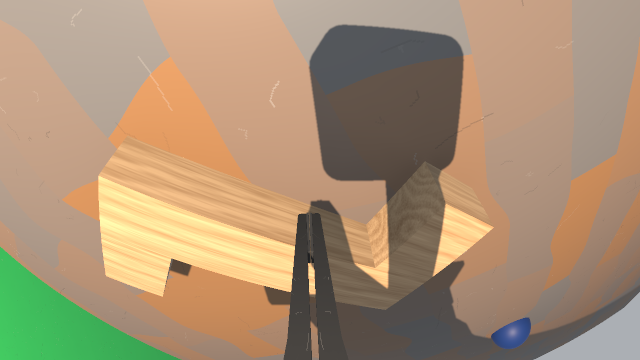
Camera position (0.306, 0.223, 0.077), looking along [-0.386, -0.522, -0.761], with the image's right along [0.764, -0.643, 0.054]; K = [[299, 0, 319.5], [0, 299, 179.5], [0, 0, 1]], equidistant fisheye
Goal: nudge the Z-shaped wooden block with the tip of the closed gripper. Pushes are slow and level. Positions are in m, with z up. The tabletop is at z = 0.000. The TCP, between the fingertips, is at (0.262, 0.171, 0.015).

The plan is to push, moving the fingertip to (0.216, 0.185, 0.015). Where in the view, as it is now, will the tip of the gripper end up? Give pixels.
(192, 255)

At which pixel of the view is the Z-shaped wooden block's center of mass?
(273, 242)

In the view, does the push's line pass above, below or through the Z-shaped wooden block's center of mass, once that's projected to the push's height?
Above it

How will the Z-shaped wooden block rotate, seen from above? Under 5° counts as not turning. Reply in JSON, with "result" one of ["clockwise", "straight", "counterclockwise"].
{"result": "counterclockwise"}

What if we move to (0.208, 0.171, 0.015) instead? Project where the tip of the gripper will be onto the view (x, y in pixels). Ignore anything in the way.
(211, 276)

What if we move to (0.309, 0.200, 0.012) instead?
(381, 42)

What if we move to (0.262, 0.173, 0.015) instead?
(305, 215)

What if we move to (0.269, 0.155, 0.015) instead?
(358, 230)

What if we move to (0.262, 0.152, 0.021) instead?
(348, 260)

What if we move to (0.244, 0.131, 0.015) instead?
(341, 284)
